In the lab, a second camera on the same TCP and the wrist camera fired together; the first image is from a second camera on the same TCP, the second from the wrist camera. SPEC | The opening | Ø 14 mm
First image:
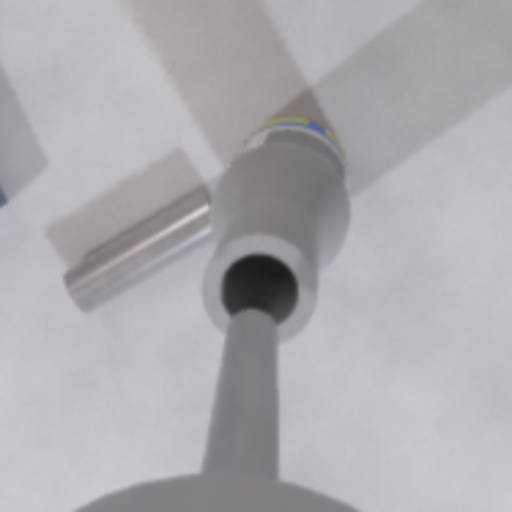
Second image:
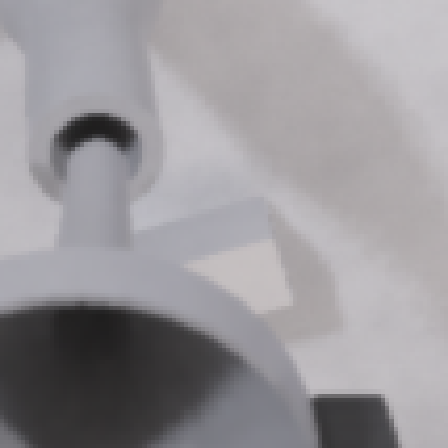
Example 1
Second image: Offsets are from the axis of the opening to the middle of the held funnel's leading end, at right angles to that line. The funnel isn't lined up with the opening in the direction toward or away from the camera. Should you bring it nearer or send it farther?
Farther

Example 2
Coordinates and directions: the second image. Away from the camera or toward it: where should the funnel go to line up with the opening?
Away from it

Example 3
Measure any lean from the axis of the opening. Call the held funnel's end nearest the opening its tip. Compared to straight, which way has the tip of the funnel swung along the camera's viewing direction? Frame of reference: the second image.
Away from the camera

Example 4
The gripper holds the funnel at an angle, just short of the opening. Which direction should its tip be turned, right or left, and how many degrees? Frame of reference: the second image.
Left, 3 degrees
